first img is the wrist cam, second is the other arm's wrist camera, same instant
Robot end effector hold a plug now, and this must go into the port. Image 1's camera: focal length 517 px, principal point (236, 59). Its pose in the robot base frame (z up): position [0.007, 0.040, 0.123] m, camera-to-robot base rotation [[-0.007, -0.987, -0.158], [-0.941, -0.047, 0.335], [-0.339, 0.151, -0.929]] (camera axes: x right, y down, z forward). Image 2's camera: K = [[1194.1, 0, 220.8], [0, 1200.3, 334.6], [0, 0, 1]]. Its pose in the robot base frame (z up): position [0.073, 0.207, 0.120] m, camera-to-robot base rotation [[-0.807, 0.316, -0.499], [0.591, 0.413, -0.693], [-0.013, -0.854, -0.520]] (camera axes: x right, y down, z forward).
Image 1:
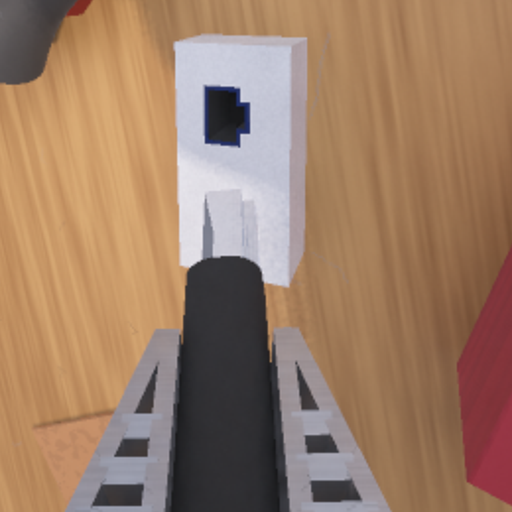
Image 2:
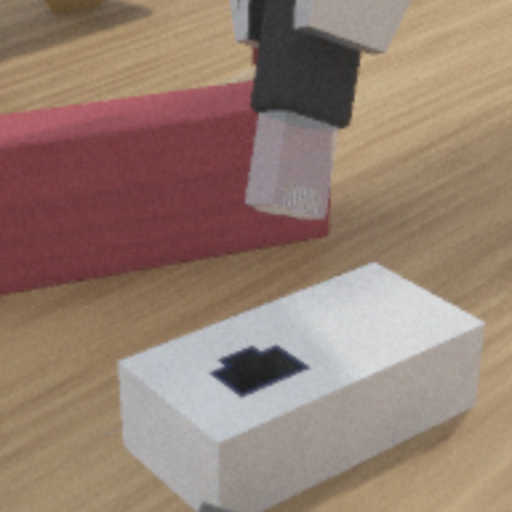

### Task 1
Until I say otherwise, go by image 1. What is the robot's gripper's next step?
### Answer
Tilt the plug's rear end 19 deg to the left and 26 deg toward the top of the picture, pivoting on its leading end. Shift the plug 9 mm to the left and 12 mm toward the top of the picture. Then push it straight in.
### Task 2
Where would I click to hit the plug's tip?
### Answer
(226, 209)
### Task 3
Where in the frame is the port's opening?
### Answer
(221, 116)
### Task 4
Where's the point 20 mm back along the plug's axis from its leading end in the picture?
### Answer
(226, 314)
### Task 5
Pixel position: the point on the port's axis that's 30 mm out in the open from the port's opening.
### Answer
(158, 159)
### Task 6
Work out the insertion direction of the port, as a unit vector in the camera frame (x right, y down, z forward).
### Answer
[0.34, -0.15, 0.93]
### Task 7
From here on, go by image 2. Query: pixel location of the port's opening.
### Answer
(259, 370)
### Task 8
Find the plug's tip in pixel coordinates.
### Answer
(285, 211)
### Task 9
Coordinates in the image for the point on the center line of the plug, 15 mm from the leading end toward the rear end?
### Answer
(299, 118)
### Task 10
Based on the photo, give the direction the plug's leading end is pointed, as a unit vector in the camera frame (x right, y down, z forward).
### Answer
[-0.15, 0.99, 0.00]
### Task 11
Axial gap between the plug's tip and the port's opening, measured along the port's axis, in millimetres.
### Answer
21 mm
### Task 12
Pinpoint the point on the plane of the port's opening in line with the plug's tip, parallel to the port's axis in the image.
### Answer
(283, 323)
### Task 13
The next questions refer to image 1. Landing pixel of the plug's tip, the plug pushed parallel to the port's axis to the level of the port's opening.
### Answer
(259, 171)
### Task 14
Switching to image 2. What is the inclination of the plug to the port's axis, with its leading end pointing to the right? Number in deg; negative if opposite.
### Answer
-8
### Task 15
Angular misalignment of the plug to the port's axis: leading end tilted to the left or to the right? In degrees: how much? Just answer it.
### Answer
left, 8 deg
